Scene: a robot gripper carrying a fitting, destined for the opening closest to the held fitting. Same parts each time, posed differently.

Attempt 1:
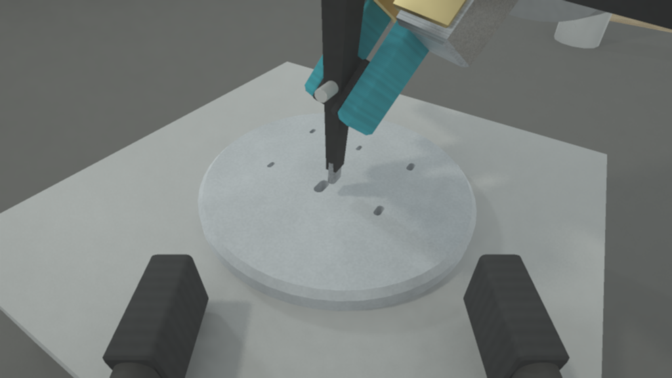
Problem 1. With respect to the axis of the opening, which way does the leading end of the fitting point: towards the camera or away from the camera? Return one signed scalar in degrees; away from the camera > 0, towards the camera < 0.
0
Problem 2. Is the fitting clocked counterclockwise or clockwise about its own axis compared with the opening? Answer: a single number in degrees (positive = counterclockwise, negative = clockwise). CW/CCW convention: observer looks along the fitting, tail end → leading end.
1
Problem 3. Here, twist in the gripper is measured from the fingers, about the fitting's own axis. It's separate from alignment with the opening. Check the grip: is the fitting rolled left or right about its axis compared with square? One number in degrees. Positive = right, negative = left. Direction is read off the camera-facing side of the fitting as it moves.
29
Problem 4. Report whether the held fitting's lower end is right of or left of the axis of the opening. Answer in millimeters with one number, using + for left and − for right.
-4.0
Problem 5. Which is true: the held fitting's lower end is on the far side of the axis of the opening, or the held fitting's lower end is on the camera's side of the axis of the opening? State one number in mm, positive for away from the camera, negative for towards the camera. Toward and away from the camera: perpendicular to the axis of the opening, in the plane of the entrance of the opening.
-2.1
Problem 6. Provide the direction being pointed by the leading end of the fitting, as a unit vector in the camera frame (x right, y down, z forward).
[-0.04, 0.75, 0.66]

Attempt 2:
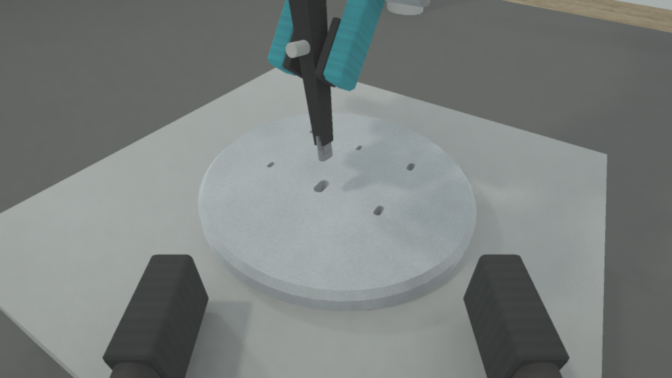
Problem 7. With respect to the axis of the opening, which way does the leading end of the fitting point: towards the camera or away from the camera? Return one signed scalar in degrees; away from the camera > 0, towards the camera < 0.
-15
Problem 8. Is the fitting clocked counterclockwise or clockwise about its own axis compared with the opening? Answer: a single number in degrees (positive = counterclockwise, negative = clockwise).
-1
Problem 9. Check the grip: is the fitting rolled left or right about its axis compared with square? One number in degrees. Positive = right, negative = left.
-1
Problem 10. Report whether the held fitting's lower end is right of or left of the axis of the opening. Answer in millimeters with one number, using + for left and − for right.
-1.1
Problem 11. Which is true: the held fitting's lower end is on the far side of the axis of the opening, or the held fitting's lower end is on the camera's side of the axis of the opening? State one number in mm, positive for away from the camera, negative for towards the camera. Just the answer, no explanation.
-0.7
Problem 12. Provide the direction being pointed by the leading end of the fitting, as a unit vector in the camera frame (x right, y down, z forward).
[0.09, 0.89, 0.44]

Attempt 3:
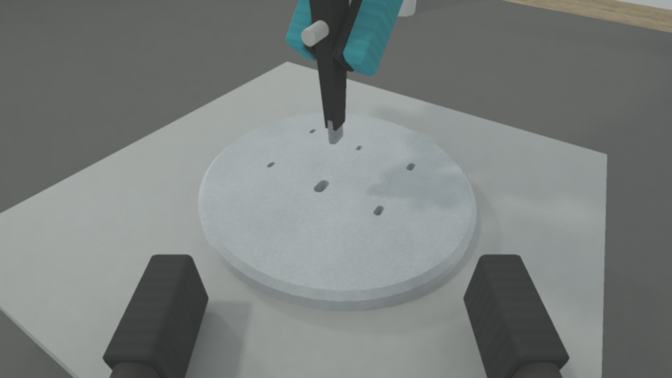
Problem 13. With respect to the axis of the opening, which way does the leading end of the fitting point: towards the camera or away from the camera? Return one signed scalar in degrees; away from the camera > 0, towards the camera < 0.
3
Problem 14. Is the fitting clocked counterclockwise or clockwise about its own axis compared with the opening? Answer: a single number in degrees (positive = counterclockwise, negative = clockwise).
1
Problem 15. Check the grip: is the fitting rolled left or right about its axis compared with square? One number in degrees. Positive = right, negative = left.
0
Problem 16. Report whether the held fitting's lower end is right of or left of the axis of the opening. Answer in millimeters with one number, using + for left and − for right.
-3.8
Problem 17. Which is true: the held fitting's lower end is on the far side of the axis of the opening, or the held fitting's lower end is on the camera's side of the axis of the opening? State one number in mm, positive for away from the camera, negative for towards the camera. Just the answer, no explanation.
-2.3
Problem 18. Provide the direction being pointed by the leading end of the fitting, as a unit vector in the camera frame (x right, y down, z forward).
[0.04, 0.72, 0.70]
